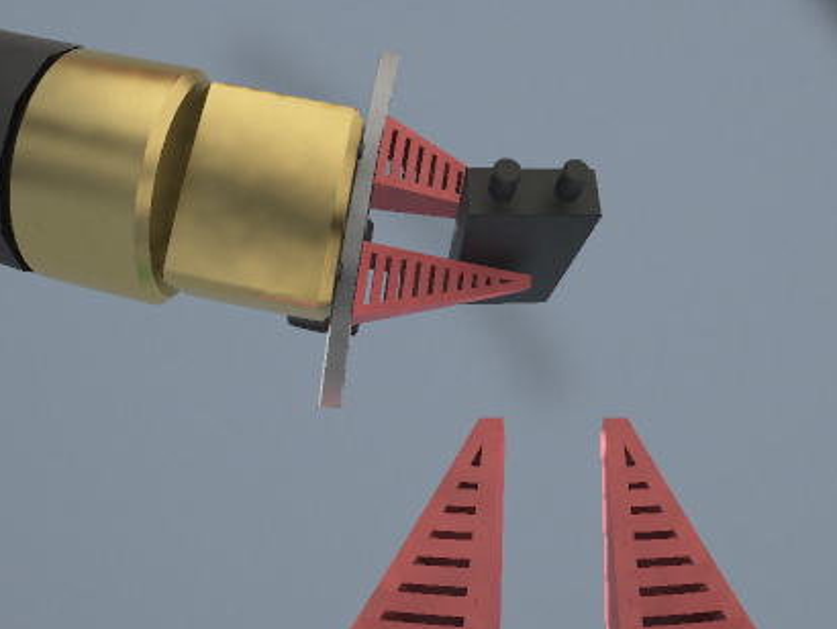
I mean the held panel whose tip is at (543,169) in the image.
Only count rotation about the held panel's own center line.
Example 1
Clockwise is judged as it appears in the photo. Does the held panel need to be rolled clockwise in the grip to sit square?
yes
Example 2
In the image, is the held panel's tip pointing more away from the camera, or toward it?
toward
